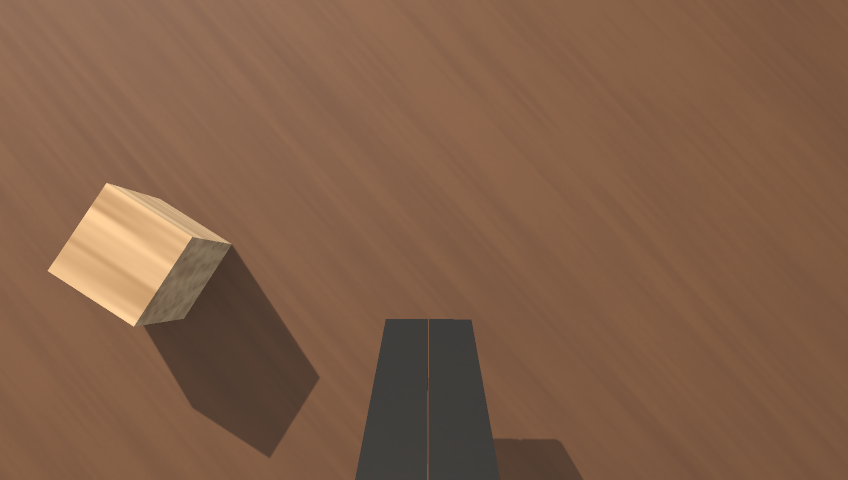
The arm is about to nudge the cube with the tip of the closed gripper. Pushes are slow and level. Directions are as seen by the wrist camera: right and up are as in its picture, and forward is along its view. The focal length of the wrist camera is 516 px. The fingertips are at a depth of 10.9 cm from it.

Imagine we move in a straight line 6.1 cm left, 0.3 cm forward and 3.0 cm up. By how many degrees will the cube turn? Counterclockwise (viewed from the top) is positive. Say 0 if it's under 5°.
34

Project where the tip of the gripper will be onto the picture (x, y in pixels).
[149, 213]

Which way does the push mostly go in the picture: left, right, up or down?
left

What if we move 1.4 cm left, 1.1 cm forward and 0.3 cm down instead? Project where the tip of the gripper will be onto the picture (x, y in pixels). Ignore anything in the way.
[369, 357]
